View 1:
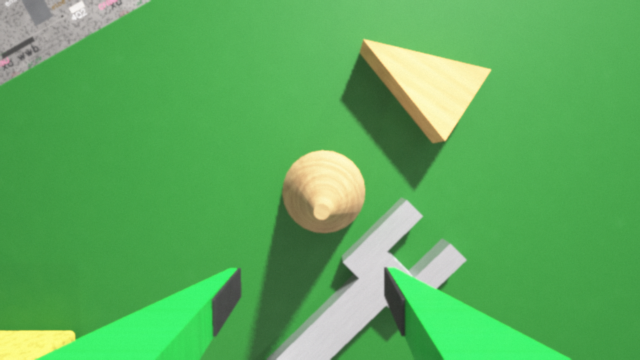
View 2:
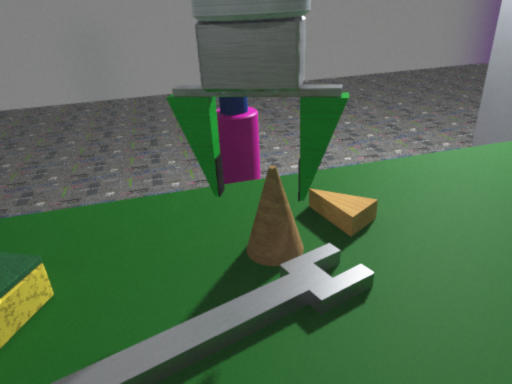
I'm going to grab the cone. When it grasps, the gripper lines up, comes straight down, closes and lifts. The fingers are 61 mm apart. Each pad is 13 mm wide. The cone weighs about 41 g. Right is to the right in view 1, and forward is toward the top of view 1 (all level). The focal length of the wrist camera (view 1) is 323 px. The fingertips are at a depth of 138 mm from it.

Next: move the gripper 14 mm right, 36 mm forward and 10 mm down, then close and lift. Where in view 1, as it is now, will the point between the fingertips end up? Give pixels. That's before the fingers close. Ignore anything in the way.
(343, 196)

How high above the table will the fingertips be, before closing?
61 mm

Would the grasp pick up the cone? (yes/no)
yes

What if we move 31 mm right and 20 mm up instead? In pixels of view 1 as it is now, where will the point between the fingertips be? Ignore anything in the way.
(394, 304)

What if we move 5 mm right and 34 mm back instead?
(324, 359)

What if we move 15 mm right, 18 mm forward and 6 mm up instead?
(347, 243)
